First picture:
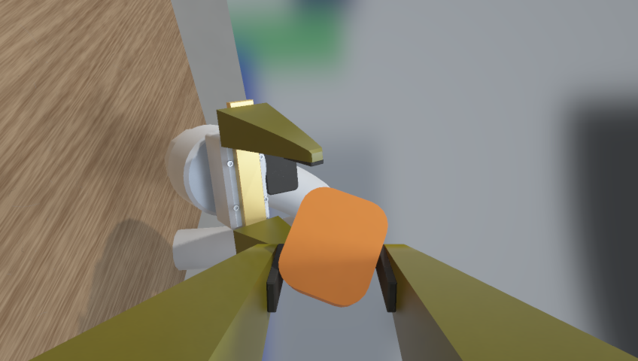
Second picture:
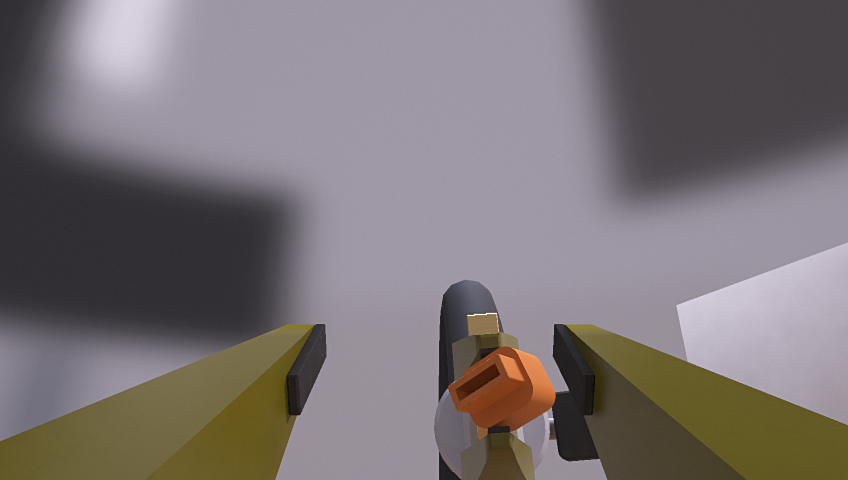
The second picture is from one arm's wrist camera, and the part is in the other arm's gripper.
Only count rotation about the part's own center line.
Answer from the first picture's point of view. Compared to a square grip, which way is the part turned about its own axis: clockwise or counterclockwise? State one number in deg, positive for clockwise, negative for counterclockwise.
20

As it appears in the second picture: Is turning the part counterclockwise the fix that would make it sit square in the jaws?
no

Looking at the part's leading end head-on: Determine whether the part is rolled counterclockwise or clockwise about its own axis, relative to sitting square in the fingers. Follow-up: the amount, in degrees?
counterclockwise, 20°
